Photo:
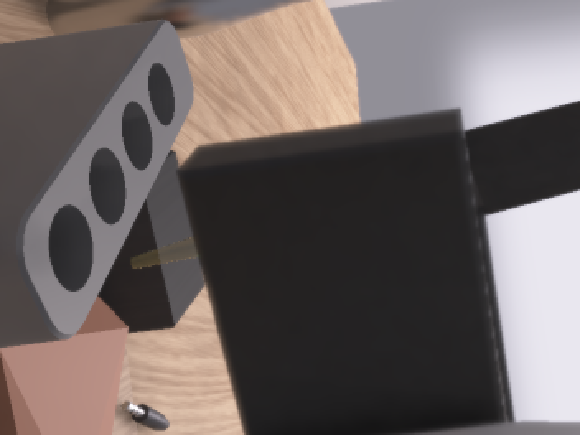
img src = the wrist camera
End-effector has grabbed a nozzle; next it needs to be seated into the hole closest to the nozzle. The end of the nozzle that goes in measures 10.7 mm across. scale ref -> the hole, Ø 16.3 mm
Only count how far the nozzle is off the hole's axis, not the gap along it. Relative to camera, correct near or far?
Near

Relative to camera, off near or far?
Far

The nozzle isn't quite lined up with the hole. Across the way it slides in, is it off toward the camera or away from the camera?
away

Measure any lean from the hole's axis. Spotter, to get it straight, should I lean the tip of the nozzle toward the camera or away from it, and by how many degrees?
Away from the camera, 7°

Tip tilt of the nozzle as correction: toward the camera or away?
As correction, the tip should be tilted 7° away from the camera.

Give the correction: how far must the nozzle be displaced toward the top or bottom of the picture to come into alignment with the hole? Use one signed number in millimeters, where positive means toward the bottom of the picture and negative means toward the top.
-4.4 mm

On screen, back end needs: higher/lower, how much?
Lower, 7°

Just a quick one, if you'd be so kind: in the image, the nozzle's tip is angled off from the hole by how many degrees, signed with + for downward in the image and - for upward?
+7°
